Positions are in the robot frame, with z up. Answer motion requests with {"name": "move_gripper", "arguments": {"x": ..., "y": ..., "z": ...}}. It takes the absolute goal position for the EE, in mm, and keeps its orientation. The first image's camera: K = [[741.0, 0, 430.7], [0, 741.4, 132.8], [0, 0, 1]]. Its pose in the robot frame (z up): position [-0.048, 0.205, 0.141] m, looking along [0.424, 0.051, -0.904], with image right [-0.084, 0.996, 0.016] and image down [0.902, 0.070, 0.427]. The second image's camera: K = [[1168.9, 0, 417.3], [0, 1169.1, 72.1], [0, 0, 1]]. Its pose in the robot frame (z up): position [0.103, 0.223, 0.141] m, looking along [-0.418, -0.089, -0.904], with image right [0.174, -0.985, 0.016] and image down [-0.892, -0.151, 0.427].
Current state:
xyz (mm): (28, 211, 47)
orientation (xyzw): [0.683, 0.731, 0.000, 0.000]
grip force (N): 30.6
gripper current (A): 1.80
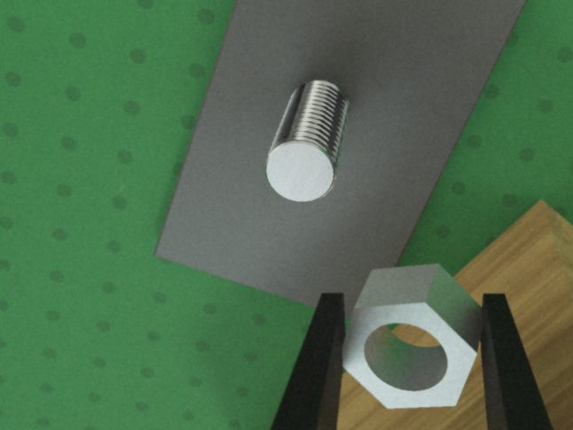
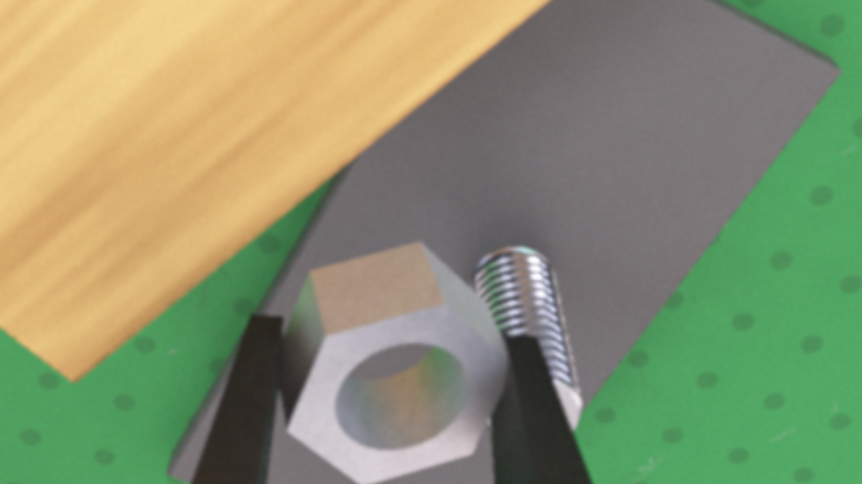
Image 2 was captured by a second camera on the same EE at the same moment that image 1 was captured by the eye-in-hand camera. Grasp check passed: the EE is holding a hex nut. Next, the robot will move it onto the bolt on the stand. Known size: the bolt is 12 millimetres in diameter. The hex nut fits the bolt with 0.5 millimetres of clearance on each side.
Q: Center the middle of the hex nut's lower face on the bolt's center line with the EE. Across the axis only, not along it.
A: {"name": "move_gripper", "arguments": {"x": 10, "y": 190, "z": 47}}
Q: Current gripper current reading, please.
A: 1.80 A
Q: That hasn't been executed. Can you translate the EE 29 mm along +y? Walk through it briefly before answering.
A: Now at (28, 211, 47)
Move by (0, 29, 0)
x: 28 + 0 = 28
y: 211 + 29 = 240
z: 47 + 0 = 47
=> {"name": "move_gripper", "arguments": {"x": 28, "y": 240, "z": 47}}
